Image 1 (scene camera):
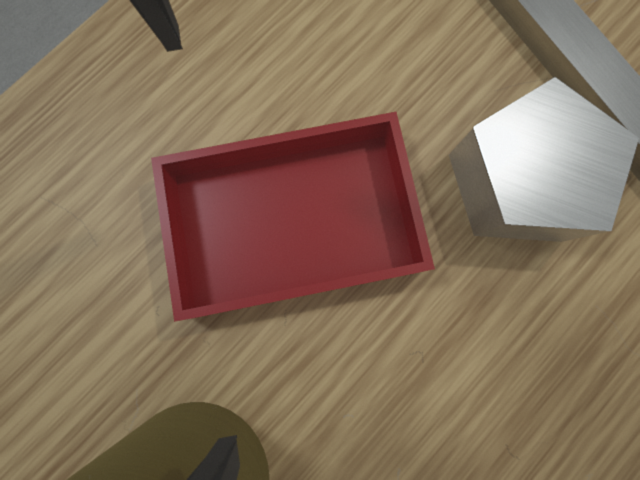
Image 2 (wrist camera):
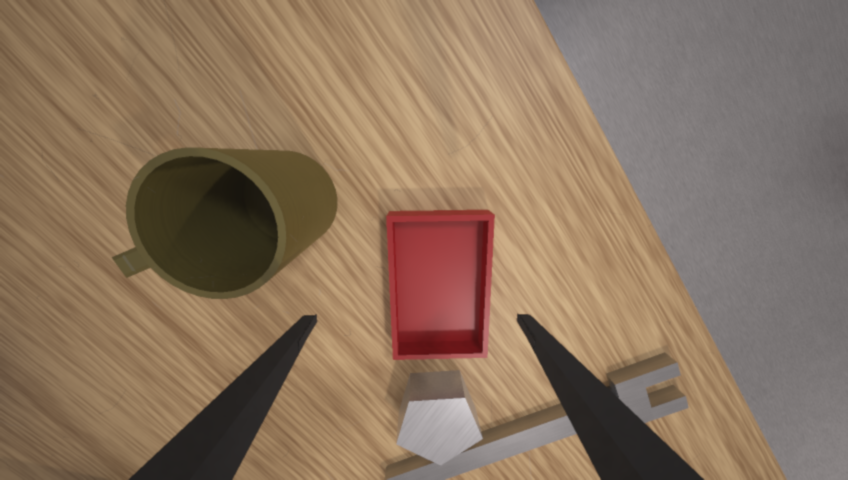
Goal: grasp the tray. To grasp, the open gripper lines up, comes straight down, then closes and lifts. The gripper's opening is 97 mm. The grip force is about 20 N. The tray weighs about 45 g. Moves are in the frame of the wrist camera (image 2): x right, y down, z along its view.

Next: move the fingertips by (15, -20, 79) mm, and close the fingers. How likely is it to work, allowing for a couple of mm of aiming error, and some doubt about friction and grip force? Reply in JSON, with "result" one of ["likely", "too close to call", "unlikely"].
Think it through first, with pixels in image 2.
Open fingertips: (375, 264) and (505, 264)
Their height above the table: 10 mm
Way in: clear.
The fingers overlap it by 11 mm from their tips.
Width at the pads: 73 mm
Once gripped, the pads press on it head-on.
Weight: about 45 g
Center of mass: (439, 284), 18 mm horizontally from the middle of where it's gripped
The pads can hold that.
Answer: {"result": "likely"}
